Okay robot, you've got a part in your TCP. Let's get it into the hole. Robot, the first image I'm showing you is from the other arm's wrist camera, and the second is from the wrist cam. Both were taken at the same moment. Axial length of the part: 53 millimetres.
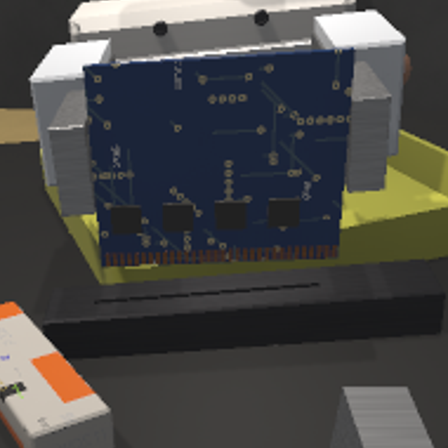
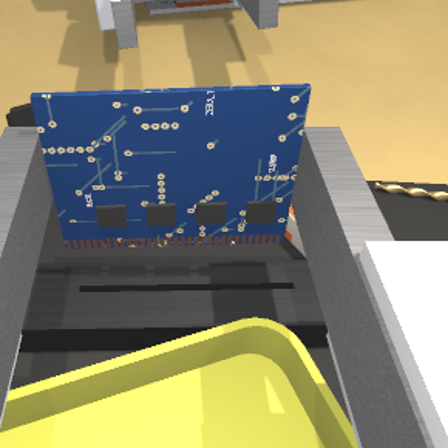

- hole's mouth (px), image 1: [205, 293]
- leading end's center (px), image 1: [217, 261]
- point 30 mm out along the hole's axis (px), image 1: [199, 192]
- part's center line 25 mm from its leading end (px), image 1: [217, 172]
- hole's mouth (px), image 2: [186, 287]
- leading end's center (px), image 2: [174, 244]
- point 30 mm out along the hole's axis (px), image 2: [191, 220]
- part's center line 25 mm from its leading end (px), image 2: [172, 181]
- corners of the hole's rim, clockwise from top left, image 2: [81, 285], [291, 282], [293, 288], [80, 292]
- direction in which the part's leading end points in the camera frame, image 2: [0.04, 0.78, 0.62]
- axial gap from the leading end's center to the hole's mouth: 12 mm
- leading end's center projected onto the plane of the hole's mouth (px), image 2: [173, 269]
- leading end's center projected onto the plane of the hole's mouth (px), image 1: [219, 302]
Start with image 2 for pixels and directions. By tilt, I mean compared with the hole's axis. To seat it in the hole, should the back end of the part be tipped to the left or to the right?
right
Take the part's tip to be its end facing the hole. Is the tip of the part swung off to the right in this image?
Yes.
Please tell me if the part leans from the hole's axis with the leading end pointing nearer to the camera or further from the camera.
nearer
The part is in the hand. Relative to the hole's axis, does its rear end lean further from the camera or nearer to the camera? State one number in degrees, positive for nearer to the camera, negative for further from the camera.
-2
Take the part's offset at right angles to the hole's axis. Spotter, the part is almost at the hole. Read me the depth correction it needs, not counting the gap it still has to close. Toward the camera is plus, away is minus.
+6 mm
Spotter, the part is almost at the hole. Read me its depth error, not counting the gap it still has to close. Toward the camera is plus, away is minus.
-6 mm
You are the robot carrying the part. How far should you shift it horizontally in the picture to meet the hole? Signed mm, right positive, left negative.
+5 mm
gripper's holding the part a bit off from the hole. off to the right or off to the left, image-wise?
to the left
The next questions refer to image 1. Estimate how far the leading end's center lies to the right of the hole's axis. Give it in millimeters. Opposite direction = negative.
4
